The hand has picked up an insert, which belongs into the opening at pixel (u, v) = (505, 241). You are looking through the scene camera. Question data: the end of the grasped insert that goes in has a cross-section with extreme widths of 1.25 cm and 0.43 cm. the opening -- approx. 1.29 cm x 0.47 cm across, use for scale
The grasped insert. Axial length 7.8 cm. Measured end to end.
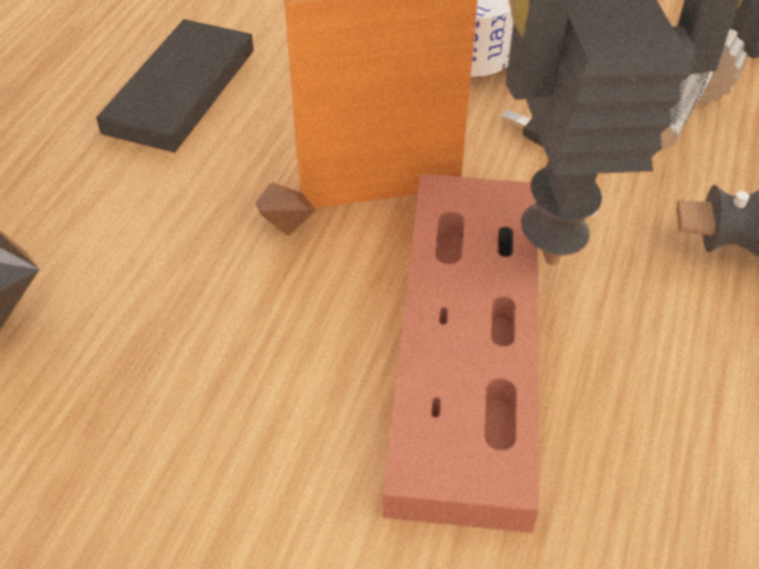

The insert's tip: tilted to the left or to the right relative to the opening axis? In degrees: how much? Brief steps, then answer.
Tip at x=548, y=250
50 mm back along its center line: x=588, y=115
If it were straight, that would be at x=575, y=114
The difference has a component of 13.2 px to the right
At about 4.03 px/mm, that's 13.2 / 4.03 = 3.3 mm
Its top leans asin(3.3 / 50) = 4° that way, so its tip points to the left
So: left, 4°
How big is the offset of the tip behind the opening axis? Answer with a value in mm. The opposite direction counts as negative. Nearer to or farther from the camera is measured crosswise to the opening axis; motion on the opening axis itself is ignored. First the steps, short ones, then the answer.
Tip at x=548, y=250, opening at x=505, y=241
Gap along the axis ≈ 1.4 mm
Pushed straight in, it lands at x=547, y=253
Its miss has a component of 5.2 px toward the viewer
Scale that way ≈ 2.43 px/mm
Offset = 5.2 / 2.43 = 2.1 mm
So: -2.1
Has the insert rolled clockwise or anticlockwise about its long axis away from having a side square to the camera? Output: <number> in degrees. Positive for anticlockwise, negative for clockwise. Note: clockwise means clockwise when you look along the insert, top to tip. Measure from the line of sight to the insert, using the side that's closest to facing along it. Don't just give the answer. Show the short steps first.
Across its tip, its midline runs from x=541, y=250 to x=555, y=250
Square to the camera, that would run from x=541, y=248 to x=555, y=252
So it's rolled about 26° anticlockwise
So: +26
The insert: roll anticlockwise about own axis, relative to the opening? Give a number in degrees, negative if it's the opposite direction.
+14
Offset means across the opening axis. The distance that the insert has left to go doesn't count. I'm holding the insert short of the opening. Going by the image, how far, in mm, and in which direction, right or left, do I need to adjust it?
12.7 mm, left
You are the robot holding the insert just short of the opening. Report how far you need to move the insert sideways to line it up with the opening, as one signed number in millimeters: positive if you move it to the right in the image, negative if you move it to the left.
-12.7 mm
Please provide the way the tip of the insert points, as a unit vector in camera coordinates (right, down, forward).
[-0.07, 0.66, 0.75]
